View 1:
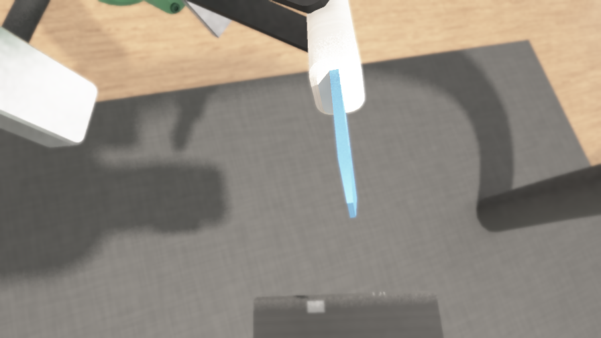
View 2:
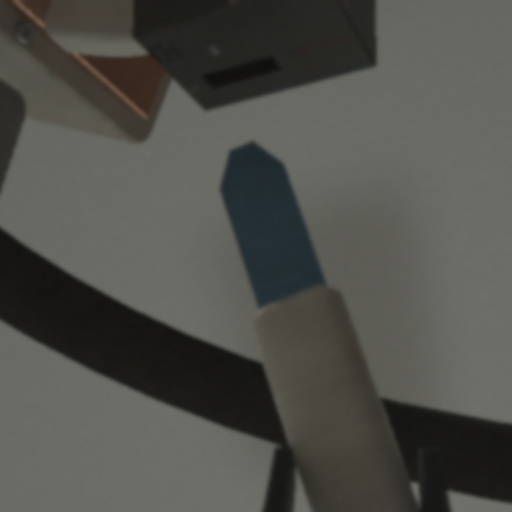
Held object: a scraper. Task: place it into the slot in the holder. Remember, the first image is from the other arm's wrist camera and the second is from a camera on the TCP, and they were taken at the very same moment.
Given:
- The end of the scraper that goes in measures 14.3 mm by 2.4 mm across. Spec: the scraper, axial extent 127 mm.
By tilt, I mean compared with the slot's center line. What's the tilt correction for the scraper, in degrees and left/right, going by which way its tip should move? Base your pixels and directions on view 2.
16° right
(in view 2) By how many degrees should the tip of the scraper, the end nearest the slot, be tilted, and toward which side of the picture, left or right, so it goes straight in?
16° to the right
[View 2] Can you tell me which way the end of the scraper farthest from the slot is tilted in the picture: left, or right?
Right
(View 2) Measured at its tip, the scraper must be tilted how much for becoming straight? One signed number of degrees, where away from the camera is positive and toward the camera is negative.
-8°
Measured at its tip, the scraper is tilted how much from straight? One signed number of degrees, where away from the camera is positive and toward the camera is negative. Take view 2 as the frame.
+8°
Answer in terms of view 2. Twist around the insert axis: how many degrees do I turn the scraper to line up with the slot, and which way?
11°, counterclockwise
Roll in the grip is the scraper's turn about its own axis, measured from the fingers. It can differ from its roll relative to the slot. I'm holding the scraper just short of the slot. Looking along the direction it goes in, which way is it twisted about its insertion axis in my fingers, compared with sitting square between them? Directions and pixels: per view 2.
Counterclockwise
